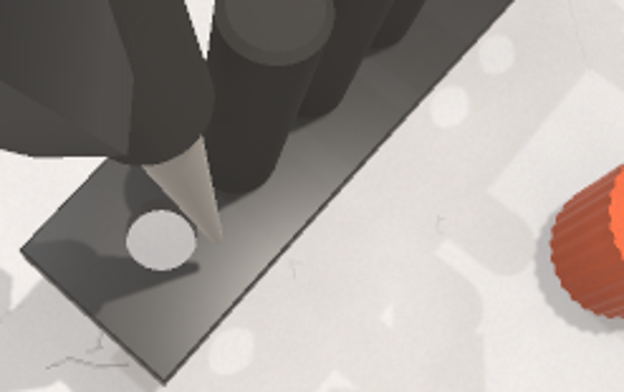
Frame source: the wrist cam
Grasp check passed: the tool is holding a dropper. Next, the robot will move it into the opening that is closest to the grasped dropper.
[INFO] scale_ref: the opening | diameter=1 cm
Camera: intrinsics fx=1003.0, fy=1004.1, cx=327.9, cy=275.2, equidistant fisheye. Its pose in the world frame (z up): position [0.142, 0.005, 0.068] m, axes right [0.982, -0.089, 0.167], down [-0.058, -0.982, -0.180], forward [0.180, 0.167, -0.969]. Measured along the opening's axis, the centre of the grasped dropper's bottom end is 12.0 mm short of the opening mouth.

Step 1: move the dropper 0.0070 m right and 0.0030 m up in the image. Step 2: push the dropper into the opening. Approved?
Not yet. That move goes the wrong way. Swing the dropper's top 12 deg right and 3 deg down in the image, pivoting on its tip. Move the dropper 0.0070 m left and 0.0030 m up in the image. Then slide it straight in.

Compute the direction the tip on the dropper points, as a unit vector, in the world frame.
[0.19, -0.07, -0.98]

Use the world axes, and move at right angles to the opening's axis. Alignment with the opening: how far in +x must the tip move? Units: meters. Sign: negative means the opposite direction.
-0.0067

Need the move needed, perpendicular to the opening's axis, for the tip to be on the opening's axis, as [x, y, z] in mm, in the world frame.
[-6.7, 3.6, 0.0]
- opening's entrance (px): [161, 234]
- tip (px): [216, 238]
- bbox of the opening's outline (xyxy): [124, 198, 197, 270]
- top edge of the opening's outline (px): [162, 198]
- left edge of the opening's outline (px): [124, 232]
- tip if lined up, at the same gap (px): [161, 212]
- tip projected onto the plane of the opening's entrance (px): [211, 257]
